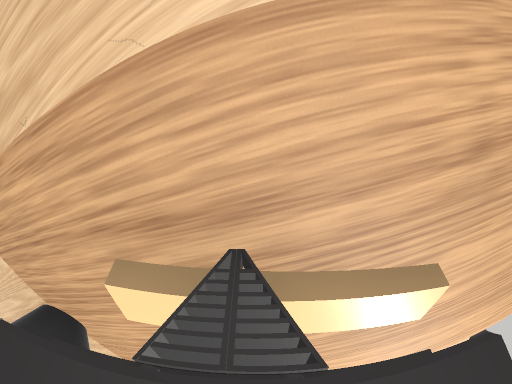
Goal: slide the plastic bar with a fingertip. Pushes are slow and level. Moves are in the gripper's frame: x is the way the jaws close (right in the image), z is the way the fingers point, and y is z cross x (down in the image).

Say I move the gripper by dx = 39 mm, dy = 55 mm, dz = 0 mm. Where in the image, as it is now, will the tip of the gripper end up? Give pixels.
(311, 315)

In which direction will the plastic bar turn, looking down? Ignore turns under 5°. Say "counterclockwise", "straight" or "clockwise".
straight

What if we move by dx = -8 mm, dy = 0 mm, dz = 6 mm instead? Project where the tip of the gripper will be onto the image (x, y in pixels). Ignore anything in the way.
(219, 246)

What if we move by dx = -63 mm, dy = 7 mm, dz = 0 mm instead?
(113, 260)
